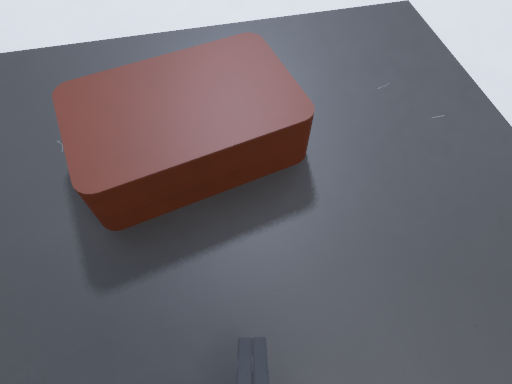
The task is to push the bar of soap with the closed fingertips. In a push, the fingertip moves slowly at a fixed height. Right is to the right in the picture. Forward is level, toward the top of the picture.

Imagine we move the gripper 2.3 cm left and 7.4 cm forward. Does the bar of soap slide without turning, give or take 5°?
Yes.
